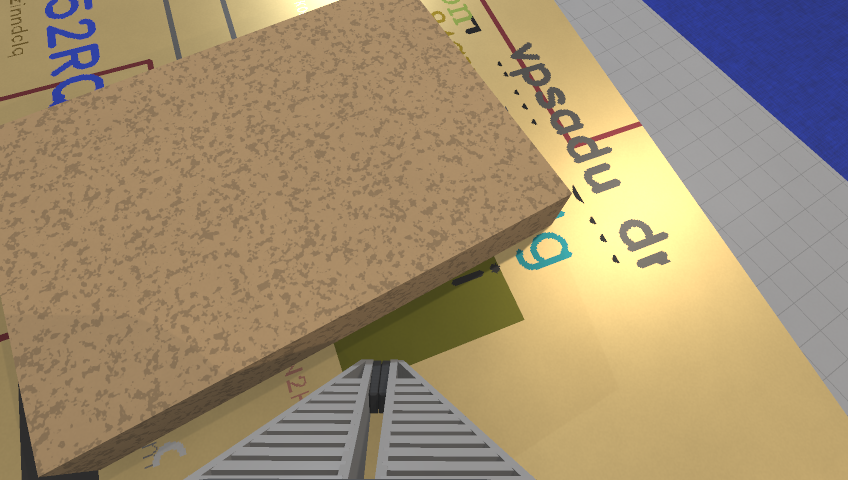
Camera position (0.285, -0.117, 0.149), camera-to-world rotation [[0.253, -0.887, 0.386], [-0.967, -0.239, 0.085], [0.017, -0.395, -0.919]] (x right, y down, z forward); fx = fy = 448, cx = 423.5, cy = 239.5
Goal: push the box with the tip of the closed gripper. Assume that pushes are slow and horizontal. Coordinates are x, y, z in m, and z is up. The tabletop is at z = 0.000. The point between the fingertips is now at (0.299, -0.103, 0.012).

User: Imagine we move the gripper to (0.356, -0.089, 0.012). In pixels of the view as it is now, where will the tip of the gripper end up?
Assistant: (392, 193)

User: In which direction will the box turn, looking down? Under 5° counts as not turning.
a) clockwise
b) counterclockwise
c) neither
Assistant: b

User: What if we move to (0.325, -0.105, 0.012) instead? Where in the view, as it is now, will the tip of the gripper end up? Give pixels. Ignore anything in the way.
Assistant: (411, 289)

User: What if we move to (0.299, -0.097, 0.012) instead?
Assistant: (362, 364)
